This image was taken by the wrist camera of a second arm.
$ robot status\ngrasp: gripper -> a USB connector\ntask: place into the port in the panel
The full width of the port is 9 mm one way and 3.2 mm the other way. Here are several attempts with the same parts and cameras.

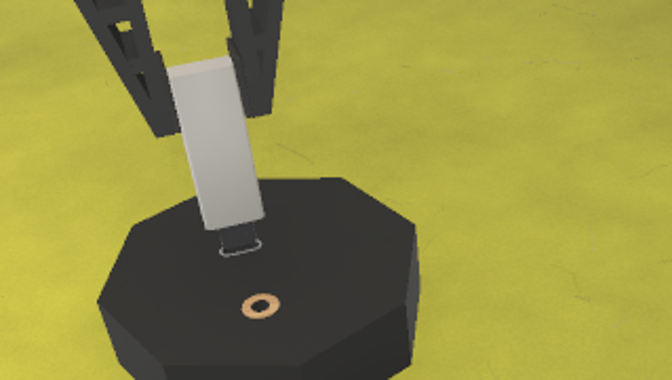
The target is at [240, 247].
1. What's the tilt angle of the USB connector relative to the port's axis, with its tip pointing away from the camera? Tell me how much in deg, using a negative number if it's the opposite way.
0

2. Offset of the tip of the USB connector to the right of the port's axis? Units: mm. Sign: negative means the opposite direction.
0.0

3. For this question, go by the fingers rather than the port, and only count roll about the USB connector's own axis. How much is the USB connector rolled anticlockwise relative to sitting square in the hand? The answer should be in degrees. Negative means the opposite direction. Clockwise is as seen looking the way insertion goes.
0

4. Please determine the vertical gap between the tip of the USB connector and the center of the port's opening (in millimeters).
1.3 mm

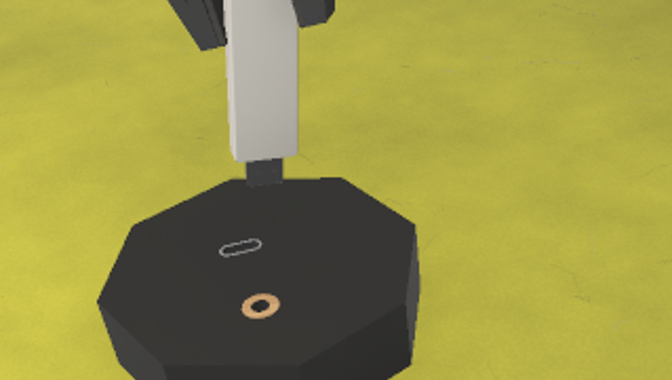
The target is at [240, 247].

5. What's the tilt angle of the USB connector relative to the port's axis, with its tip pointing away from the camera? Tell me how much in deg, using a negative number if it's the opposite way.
-1

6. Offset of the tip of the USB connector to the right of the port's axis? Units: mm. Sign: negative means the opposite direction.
8.4

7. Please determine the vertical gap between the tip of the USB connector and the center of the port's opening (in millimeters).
21.3 mm

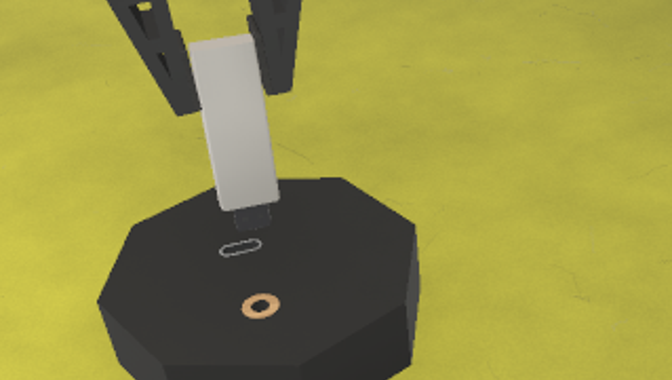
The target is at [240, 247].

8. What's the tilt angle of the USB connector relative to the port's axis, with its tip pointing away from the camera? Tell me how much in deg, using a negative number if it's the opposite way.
-3

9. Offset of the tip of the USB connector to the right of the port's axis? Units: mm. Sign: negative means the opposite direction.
4.2

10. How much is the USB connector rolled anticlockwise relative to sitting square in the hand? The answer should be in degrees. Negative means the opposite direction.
0

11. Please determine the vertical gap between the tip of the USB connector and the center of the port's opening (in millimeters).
3.7 mm

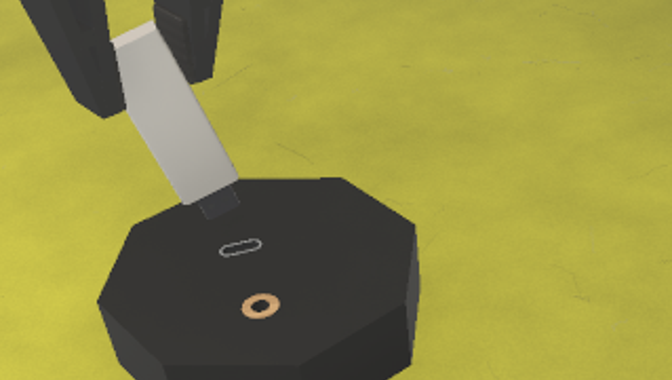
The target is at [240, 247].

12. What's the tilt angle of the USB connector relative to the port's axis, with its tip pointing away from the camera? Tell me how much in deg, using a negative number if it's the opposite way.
1

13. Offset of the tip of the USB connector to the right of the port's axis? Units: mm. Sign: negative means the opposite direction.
-1.9

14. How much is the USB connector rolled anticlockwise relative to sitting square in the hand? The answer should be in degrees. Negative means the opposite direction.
-25

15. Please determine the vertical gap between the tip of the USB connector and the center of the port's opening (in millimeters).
12.1 mm

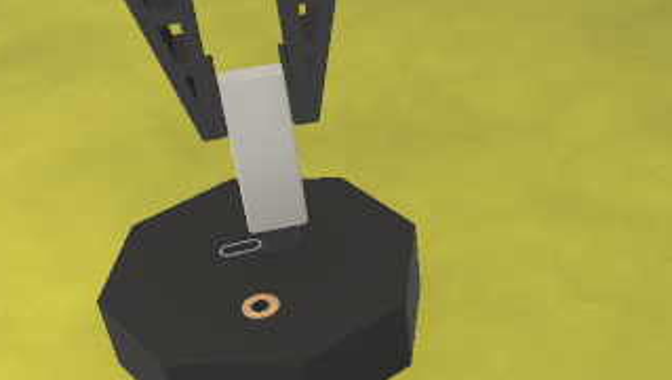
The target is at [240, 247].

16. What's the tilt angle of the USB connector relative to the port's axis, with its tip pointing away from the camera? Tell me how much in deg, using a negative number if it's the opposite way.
2

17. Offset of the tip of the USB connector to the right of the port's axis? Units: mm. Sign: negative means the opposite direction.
9.7

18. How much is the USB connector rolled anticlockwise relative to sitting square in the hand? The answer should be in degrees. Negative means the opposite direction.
0

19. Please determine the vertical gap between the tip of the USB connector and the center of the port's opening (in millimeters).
0.2 mm

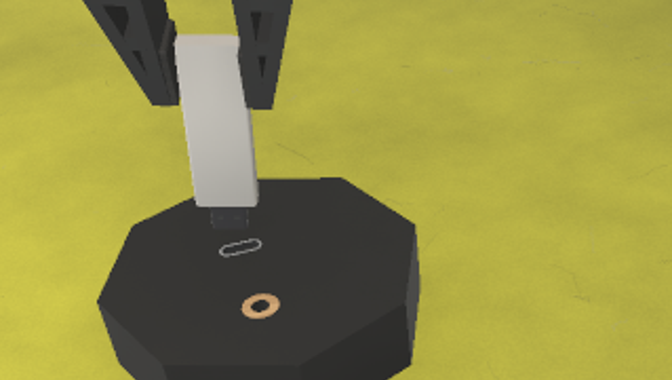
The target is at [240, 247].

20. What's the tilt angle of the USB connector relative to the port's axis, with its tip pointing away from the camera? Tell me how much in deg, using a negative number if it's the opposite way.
0

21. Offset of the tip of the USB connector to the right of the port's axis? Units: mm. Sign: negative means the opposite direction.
-1.2

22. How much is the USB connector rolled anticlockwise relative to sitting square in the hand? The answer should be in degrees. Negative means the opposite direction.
4

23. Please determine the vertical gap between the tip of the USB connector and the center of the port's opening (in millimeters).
7.6 mm

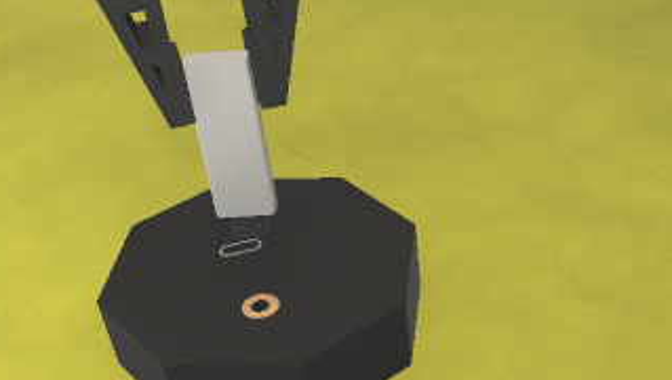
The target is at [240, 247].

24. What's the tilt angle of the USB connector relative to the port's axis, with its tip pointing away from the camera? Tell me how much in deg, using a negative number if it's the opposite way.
0

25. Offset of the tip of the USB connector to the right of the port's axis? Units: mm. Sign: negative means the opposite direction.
3.5

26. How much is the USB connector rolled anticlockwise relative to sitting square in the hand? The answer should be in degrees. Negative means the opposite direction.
-16

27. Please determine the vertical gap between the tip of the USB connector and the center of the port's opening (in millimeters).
2.4 mm

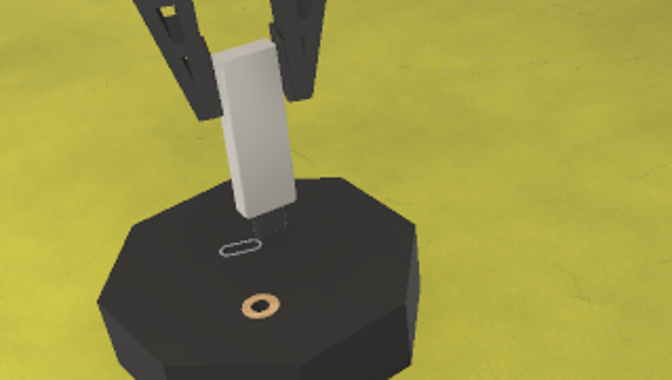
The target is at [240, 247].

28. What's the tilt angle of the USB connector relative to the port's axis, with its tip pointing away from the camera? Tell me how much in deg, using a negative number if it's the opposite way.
-2

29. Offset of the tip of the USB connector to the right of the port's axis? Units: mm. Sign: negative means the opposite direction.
7.9

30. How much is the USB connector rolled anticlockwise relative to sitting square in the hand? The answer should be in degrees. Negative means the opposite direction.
18

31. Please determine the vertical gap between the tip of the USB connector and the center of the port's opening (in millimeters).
1.6 mm
